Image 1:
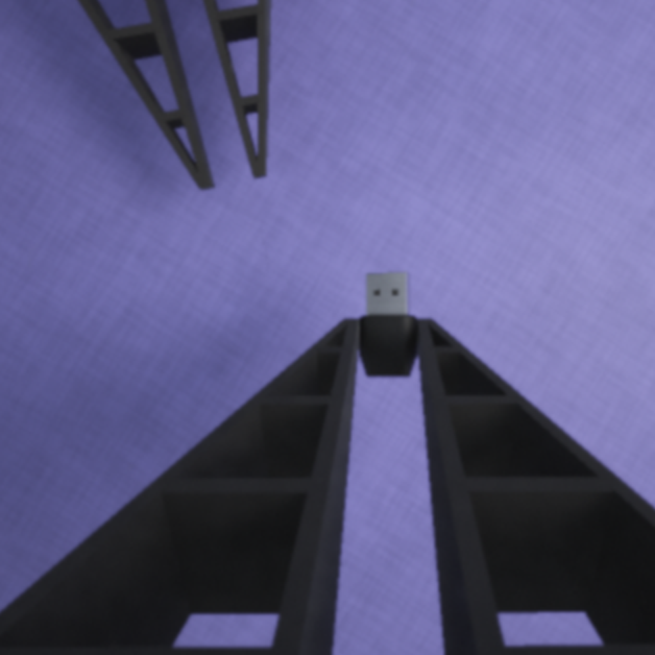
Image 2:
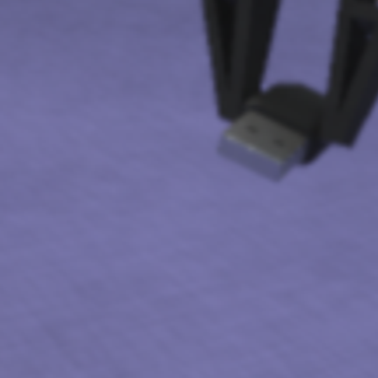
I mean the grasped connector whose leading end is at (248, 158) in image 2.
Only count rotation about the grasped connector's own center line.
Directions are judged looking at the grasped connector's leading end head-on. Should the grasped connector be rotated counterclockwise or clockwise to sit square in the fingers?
Counterclockwise
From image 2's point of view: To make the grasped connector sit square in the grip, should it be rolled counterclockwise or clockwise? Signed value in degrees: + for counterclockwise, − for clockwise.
16.2
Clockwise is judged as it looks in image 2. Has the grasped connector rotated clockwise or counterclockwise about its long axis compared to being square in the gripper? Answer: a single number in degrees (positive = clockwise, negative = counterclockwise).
16.2
